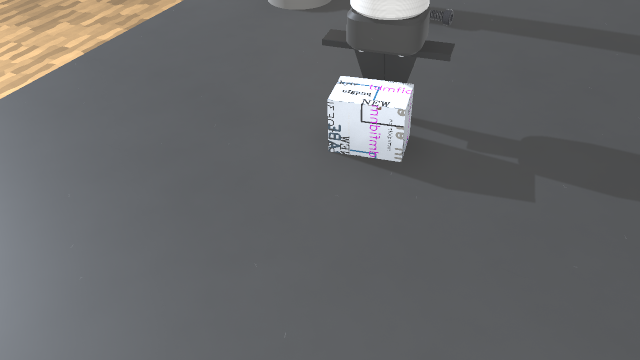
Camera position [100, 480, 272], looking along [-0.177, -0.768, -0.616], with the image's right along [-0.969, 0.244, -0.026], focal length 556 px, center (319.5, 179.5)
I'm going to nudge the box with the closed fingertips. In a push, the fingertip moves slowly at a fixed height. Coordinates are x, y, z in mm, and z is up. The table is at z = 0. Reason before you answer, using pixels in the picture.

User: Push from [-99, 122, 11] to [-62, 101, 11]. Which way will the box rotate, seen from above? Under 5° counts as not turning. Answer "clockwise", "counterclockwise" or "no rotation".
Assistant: Center of mass: [370, 118]
Path: [452, 131] to [402, 125]
Looking along the push, its line passes 17 mm right of the center of mass.
Pushing on the right turns it counterclockwise.
Answer: counterclockwise
